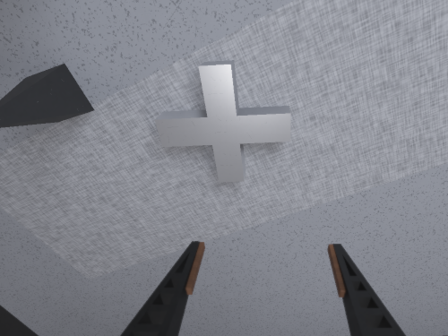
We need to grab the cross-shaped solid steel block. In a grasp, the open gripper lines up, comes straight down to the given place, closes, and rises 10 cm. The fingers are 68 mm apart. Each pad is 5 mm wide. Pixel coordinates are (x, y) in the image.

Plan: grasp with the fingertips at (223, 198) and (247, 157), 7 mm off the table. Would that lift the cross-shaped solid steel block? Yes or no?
No
